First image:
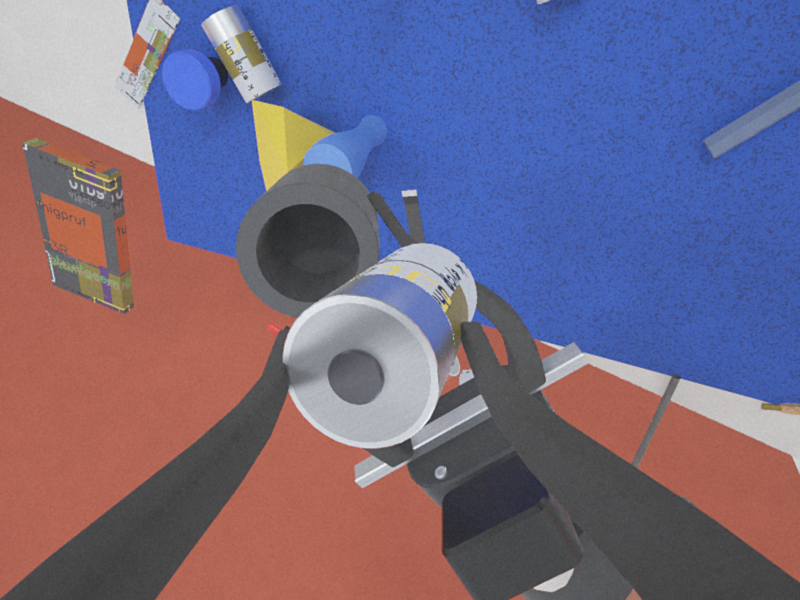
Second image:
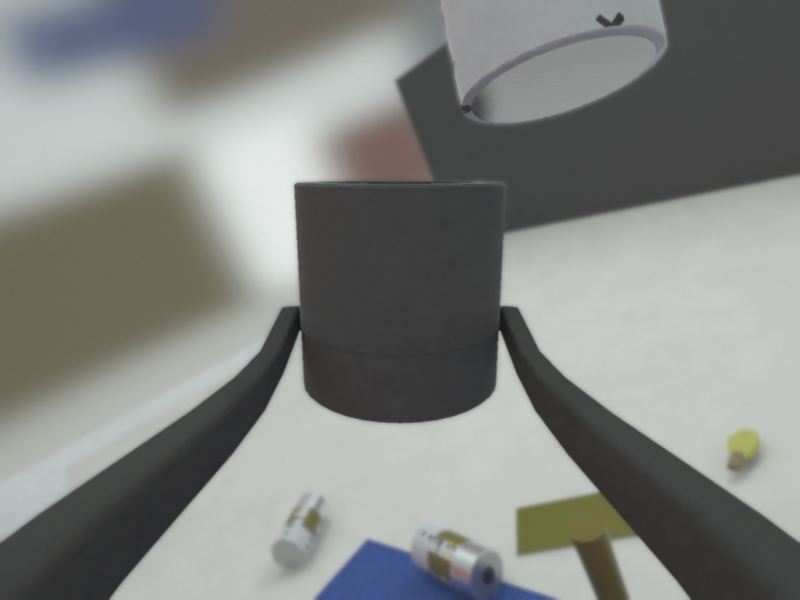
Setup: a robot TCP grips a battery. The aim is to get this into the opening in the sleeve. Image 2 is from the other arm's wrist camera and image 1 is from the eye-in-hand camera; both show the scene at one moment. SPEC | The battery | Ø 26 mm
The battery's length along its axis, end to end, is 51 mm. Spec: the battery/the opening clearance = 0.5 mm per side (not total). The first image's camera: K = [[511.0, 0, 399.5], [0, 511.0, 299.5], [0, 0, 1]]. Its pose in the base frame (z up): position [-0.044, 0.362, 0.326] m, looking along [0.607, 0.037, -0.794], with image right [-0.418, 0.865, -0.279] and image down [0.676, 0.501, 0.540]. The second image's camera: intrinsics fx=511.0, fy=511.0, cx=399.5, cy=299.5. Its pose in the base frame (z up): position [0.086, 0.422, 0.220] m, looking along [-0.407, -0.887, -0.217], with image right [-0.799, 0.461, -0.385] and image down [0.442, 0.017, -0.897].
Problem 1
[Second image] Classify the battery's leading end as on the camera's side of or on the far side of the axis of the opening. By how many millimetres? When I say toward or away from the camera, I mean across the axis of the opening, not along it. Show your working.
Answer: The second image: tip at (558, 85), opening at (400, 182)
The first image: tip at (424, 295), opening at (308, 255)
Let g be the gap along the axis, d the offset away from the second image's camera, and s the offset to the right in the second image
s ≈ 23.6 mm
In the second image it looks 12.4 mm out along the axis: 1.0 g + 0.02 d = 12.4
In the first image it looks 29.7 mm across the axis (right is positive): -0.75 d + 0.66 s = 29.7
Solving: g = 12.8 mm, d = -18.8 mm
=> camera's side, 18.8 mm
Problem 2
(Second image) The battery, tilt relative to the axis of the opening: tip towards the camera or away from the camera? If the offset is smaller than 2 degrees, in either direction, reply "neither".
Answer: towards
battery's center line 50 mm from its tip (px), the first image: (357, 375)
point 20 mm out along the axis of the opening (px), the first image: (298, 281)
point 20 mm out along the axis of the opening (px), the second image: (400, 61)
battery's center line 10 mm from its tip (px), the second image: (543, 12)
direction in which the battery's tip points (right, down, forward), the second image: [0.20, 0.98, -0.02]
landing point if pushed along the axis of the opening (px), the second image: (551, 185)
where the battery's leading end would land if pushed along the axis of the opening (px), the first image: (419, 277)
